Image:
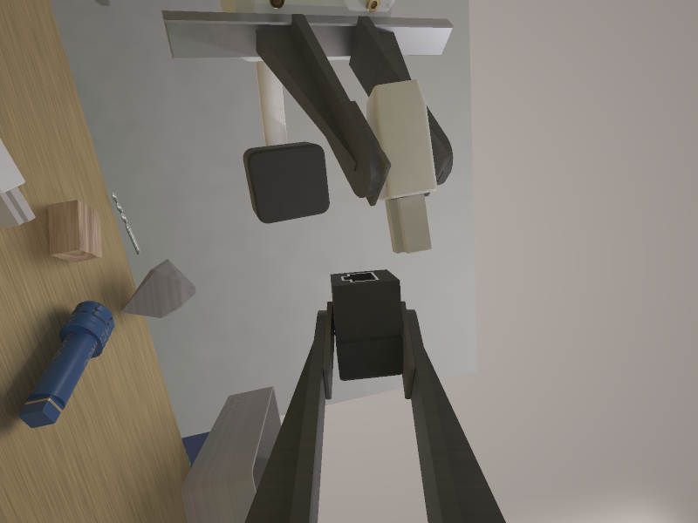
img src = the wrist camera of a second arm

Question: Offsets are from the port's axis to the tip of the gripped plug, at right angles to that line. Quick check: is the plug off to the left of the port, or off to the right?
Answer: It's off to the right.
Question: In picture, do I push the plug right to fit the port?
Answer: No
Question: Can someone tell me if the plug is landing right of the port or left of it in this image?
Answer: It's landing right of it.
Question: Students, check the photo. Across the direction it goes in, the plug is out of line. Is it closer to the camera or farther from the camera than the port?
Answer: Closer
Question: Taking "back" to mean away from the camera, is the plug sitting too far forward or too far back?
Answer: too far forward
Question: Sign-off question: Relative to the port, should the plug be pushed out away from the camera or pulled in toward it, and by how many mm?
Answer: Out away from the camera, 7.1 mm
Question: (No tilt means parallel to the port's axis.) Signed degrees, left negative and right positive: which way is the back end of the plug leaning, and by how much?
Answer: -6°
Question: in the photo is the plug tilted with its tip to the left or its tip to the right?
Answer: right
